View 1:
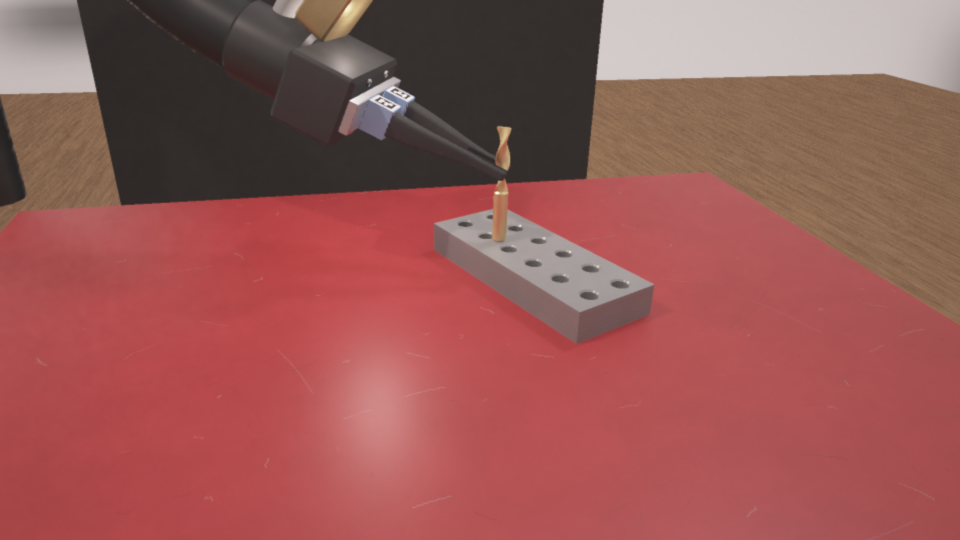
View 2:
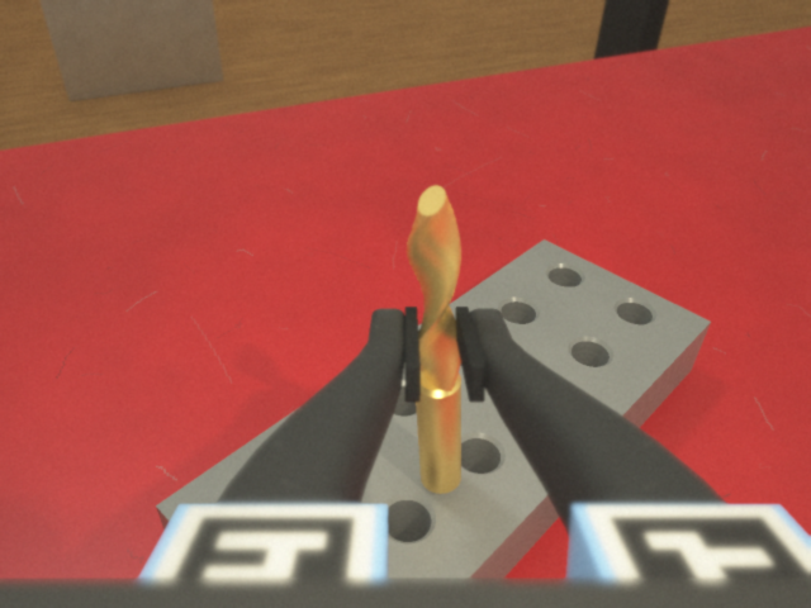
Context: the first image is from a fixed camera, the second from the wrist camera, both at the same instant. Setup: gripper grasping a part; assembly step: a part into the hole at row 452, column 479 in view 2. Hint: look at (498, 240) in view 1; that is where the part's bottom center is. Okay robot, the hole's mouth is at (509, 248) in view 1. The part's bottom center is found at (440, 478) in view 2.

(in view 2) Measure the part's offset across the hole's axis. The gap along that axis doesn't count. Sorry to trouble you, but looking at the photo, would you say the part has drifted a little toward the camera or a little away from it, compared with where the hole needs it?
toward
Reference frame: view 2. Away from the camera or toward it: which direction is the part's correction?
Away from the camera.
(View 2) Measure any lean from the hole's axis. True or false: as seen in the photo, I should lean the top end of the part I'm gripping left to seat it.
False
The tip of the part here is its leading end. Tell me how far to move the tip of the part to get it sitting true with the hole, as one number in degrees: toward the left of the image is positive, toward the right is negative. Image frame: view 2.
4.5°
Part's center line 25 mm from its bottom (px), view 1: (500, 204)
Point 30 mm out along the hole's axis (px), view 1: (511, 206)
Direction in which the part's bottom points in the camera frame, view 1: [-0.04, 0.93, 0.37]
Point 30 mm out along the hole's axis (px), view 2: (492, 365)
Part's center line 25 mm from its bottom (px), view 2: (438, 407)
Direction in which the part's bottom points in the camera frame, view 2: [0.05, 0.77, 0.64]
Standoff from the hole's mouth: 1.0 mm
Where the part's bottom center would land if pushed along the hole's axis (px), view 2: (440, 481)
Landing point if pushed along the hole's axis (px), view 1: (498, 241)
